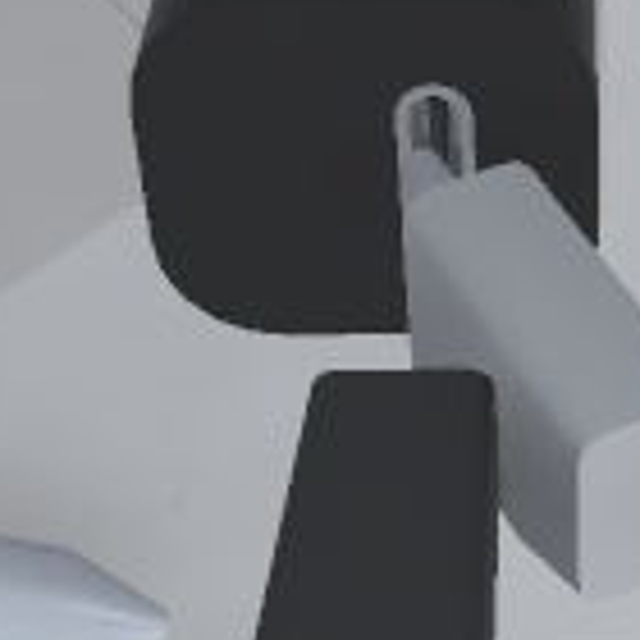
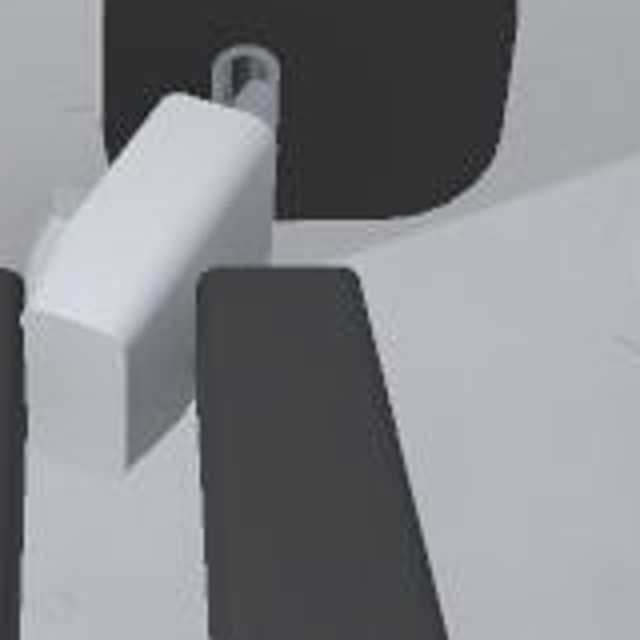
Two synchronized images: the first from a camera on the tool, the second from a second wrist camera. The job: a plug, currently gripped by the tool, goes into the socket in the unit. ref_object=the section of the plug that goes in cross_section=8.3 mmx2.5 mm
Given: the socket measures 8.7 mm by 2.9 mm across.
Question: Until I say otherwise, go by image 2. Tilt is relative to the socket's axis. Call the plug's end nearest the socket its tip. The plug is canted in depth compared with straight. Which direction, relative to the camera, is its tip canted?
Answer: Away from the camera

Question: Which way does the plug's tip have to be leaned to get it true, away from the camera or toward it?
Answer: Toward

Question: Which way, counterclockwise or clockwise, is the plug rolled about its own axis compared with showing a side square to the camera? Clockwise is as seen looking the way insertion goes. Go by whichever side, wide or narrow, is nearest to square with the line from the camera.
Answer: Counterclockwise
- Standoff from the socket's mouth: 3.4 mm
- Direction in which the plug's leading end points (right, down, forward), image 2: [0.45, -0.55, 0.70]
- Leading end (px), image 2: (260, 128)
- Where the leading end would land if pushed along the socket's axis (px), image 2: (257, 95)
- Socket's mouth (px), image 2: (244, 105)
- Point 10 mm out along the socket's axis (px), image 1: (427, 262)
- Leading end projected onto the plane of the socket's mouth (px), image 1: (422, 166)

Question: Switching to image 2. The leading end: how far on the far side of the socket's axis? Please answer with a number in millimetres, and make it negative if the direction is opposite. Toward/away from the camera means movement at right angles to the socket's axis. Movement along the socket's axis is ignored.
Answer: -0.7

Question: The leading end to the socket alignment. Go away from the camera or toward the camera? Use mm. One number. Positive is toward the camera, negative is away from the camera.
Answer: -0.7
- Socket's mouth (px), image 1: (436, 155)

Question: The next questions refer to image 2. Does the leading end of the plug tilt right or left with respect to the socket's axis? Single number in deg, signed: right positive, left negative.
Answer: +26.4

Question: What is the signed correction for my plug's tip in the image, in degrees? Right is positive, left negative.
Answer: -26.4°
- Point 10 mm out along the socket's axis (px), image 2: (253, 203)
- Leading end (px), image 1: (419, 202)
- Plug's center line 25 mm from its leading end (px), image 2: (91, 370)
